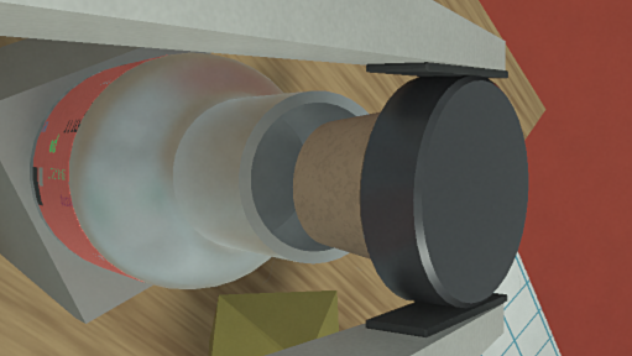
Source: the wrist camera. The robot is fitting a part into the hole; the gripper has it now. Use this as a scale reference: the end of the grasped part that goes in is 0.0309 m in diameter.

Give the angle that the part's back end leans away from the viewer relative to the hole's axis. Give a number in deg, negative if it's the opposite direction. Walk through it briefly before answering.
If it were straight, the part would be seen about 31° from end-on
It's seen about 51° from end-on
Its back end leans 51 - 31 = 20° away from the viewer, so its leading end points toward the viewer
Answer: +20
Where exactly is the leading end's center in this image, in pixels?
[335, 182]
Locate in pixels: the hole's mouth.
[320, 176]
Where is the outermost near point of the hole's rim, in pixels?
[251, 172]
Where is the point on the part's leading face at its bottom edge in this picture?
[330, 244]
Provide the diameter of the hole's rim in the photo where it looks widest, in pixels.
149 px
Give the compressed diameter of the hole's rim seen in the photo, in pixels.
130 px
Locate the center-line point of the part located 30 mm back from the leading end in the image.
[460, 189]
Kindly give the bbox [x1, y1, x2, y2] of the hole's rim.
[250, 102, 382, 250]
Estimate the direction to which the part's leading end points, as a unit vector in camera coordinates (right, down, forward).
[-0.88, 0.00, 0.47]
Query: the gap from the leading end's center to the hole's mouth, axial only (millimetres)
7.0 mm
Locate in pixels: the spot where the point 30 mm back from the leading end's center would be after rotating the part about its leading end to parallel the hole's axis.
[423, 188]
